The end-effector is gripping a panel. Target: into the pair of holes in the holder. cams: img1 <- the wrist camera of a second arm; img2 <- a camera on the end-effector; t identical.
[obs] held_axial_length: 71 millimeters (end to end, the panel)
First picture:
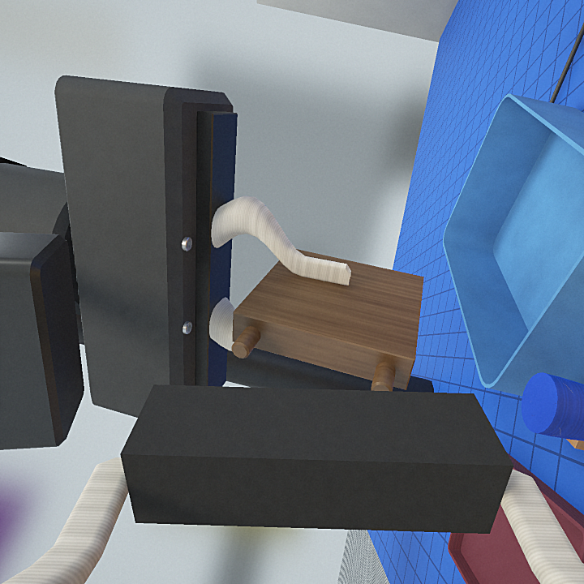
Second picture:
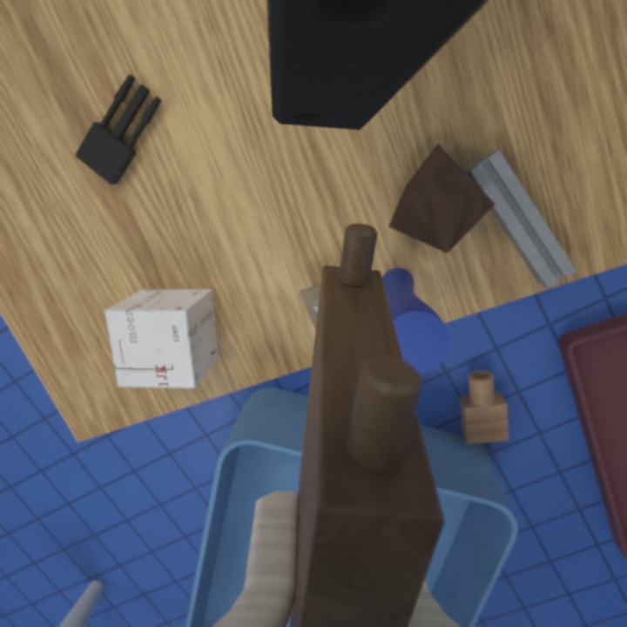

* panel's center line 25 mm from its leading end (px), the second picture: (348,418)
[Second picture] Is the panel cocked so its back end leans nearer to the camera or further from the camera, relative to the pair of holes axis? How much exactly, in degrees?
further, 16°
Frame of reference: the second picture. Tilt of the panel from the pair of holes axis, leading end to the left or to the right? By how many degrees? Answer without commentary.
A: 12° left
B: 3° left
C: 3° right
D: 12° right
C
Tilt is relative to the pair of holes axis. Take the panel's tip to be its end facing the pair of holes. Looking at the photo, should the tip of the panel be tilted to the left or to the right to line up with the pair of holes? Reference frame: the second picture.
To the left.
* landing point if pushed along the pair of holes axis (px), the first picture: (309,434)
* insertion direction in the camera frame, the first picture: [-0.02, 0.45, -0.90]
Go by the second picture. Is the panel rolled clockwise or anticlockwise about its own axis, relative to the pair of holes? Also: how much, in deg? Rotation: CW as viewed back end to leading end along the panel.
anticlockwise, 5°
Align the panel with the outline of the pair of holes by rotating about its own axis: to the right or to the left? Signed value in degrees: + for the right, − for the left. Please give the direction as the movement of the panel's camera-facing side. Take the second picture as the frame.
5
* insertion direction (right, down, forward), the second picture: [0.06, -0.98, -0.21]
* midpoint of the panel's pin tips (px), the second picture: (372,277)
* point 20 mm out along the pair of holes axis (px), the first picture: (324,359)
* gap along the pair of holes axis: 24.6 mm
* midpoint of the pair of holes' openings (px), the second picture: (325,84)
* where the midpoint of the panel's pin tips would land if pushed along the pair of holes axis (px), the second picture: (389,79)
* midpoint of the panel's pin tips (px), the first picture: (307,370)
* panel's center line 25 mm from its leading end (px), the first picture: (327,327)
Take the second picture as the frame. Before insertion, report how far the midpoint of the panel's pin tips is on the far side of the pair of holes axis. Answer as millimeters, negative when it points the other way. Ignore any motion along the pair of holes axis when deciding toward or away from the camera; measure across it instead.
-3.2
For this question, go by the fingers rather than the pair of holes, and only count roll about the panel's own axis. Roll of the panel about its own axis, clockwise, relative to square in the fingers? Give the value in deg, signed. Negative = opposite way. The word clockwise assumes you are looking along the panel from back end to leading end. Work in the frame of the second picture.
-1
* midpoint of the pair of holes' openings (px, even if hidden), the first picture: (329,410)
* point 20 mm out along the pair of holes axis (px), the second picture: (316,238)
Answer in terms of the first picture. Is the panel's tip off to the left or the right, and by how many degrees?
The left, 17°
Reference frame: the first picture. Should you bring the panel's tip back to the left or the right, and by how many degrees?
The right, 17°
